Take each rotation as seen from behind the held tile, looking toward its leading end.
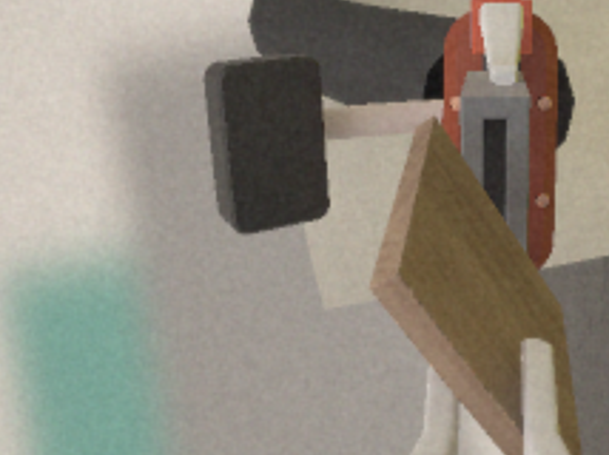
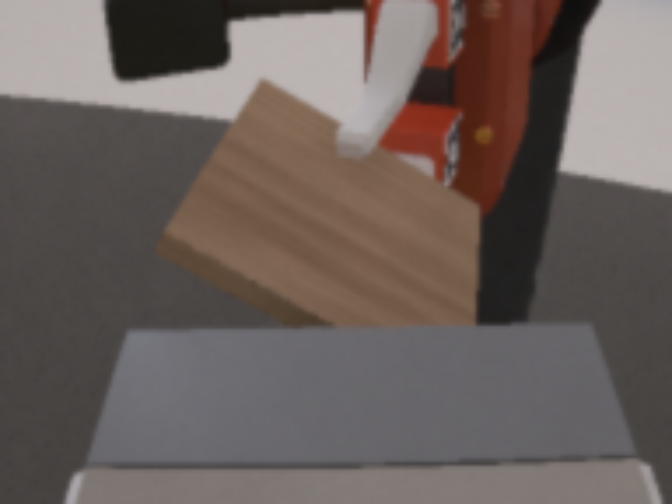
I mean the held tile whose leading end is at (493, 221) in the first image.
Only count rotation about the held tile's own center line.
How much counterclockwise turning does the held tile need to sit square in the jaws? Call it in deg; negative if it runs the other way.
-31
